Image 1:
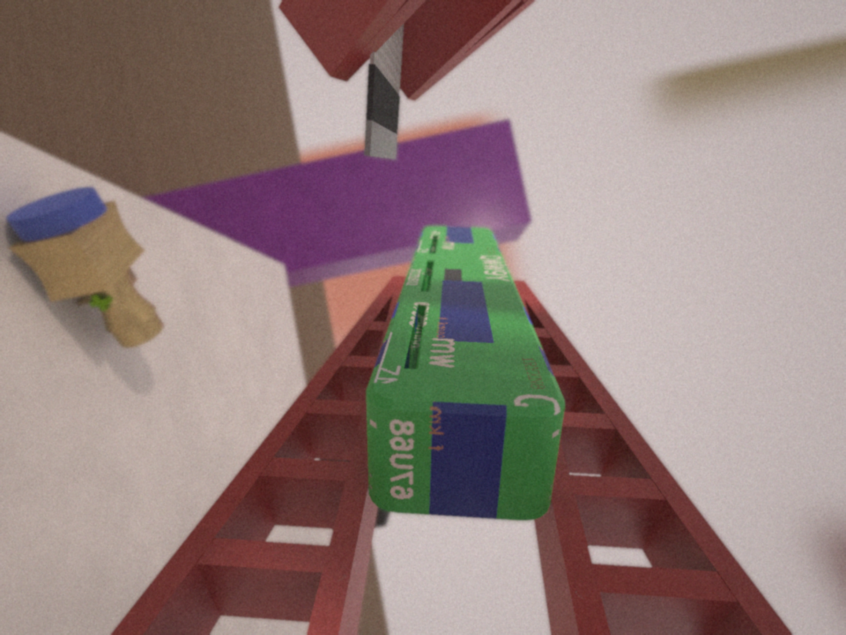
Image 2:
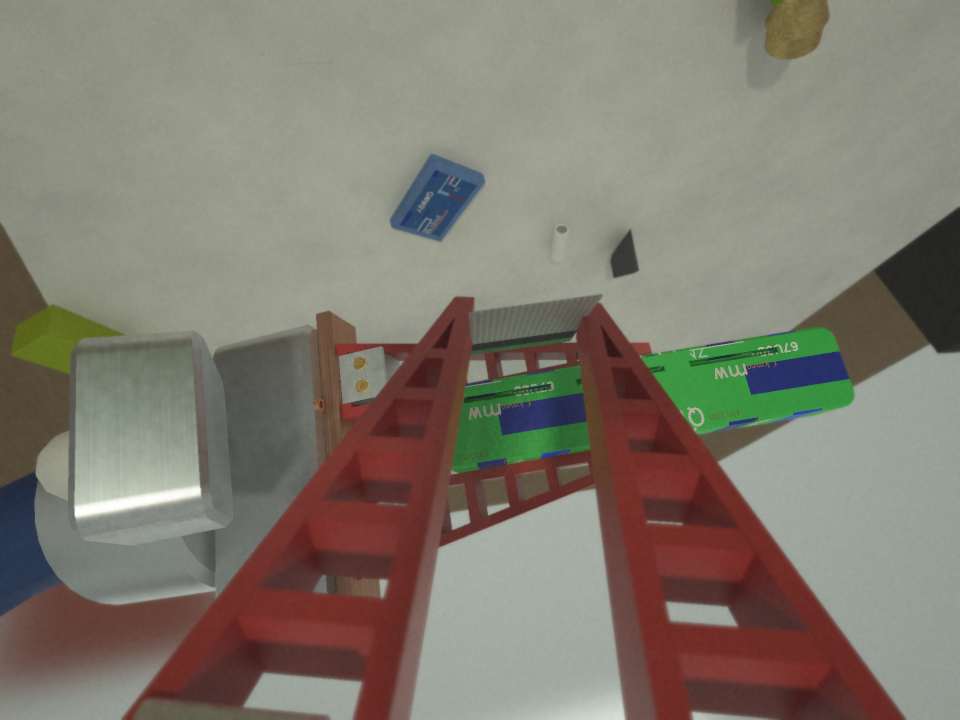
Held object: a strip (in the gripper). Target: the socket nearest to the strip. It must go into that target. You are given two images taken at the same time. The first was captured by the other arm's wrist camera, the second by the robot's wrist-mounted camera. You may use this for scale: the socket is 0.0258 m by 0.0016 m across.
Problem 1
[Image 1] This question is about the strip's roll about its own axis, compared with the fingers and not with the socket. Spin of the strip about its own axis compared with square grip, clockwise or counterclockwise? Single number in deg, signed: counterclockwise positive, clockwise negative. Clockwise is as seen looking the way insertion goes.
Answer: +12
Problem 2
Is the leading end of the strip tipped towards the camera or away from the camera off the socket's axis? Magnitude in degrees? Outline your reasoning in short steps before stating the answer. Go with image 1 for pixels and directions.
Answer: If it were straight, the strip would be seen about 88° from end-on
It's seen about 90° from end-on
Its back end leans 90 - 88 = 2° away from the camera, so its leading end points towards the camera
Answer: 2° towards
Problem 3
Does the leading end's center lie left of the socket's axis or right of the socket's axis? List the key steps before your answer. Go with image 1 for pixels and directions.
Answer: Leading end at [382, 157], socket at [416, 330]
Gap along the axis ≈ 25.7 mm
Pushed straight in, it lands at [384, 319]
Its miss has a component of 32.5 px left
Scale that way ≈ 6.13 px/mm
Offset = 32.5 / 6.13 = 5.3 mm
Answer: left
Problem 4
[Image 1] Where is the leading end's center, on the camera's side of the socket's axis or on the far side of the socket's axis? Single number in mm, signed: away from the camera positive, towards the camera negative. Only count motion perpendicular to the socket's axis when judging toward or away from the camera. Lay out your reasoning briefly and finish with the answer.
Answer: Leading end at [382, 157], socket at [416, 330]
Gap along the axis ≈ 25.7 mm
Pushed straight in, it lands at [384, 319]
Its miss has a component of 10.6 px away from the camera
Scale that way ≈ 2.29 px/mm
Offset = 10.6 / 2.29 = 4.6 mm
Answer: +4.6
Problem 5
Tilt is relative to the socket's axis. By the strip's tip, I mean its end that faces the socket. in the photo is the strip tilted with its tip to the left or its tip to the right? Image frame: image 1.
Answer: left
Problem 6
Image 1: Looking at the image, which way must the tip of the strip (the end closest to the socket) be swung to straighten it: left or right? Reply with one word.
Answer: right
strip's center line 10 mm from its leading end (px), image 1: [387, 82]
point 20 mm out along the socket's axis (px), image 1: [419, 201]
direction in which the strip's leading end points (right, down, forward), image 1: [-0.09, 0.94, 0.31]
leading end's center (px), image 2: [520, 346]
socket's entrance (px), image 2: [507, 393]
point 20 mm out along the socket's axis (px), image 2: [507, 376]
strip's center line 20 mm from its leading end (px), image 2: [528, 324]
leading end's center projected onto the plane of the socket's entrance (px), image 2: [517, 372]
